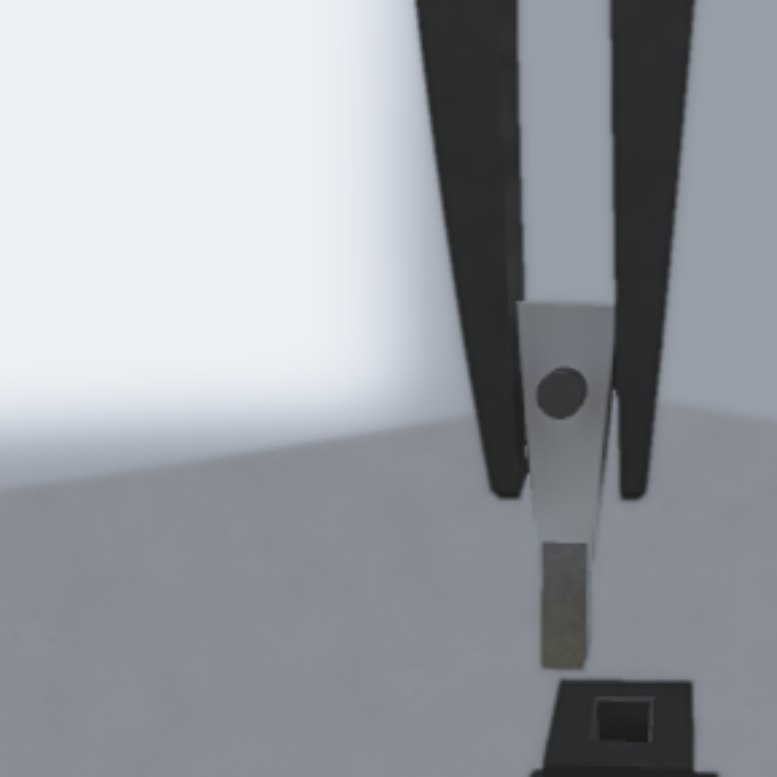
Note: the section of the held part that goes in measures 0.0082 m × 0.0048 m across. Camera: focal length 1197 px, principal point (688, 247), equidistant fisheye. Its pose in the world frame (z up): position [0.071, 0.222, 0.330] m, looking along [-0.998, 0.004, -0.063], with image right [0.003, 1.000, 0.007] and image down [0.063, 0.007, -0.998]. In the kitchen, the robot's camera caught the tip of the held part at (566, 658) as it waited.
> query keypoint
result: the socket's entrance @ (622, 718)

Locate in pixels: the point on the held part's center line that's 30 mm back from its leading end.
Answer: (570, 388)
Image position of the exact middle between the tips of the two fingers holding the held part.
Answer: (573, 480)
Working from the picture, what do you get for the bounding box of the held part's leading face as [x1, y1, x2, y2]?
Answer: [541, 646, 589, 671]
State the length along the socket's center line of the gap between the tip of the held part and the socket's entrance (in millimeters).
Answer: 7 mm
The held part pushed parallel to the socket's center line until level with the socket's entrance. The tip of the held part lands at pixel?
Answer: (568, 710)
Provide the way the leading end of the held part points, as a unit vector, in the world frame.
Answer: [0.08, -0.02, -1.00]
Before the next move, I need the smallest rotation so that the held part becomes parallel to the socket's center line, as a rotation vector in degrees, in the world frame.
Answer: [1, 8, 0]
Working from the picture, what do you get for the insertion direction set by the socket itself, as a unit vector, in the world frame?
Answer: [-0.06, 0.00, -1.00]
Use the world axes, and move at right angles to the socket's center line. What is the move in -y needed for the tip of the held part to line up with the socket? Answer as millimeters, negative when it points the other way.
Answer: -6
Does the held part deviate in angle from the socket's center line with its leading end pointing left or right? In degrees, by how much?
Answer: left, 2°
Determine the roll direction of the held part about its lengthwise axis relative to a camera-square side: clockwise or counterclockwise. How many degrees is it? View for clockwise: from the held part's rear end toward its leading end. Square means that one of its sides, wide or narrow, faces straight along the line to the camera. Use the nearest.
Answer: clockwise, 5°
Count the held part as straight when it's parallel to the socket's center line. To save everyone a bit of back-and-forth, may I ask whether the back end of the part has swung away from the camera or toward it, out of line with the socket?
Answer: Away
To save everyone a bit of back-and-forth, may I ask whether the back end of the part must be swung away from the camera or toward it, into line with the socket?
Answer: Toward
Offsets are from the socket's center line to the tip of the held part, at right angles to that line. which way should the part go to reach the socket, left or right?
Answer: right
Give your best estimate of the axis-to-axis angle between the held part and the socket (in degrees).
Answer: 8°
